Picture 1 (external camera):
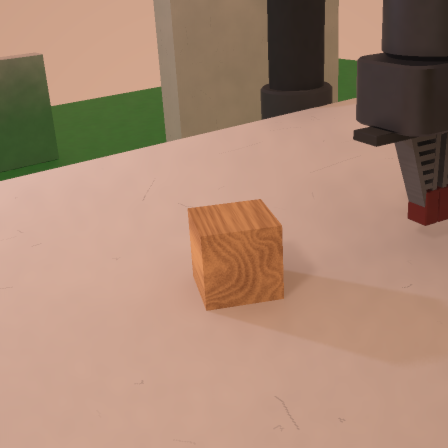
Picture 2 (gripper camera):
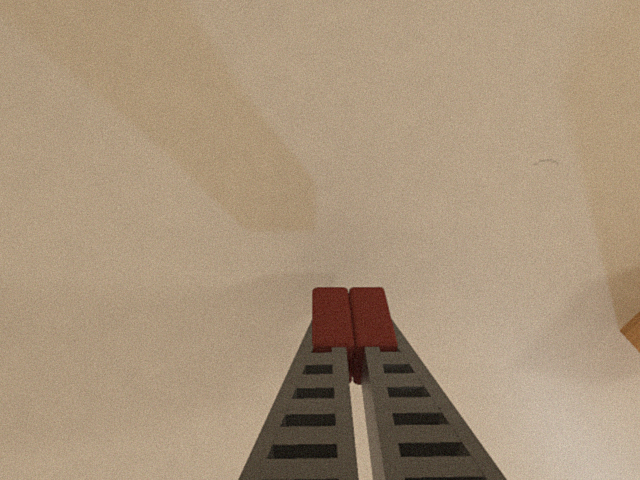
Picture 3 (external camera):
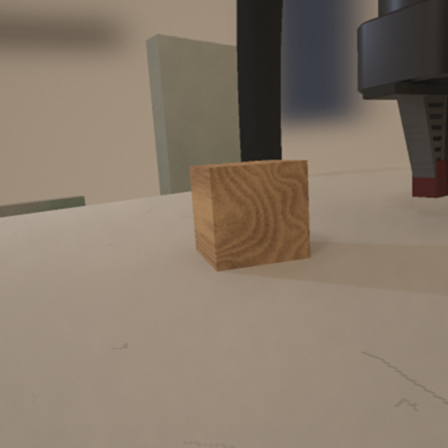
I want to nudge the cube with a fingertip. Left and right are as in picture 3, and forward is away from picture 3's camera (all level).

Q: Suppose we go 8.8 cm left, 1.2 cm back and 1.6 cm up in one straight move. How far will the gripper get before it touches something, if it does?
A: All the way
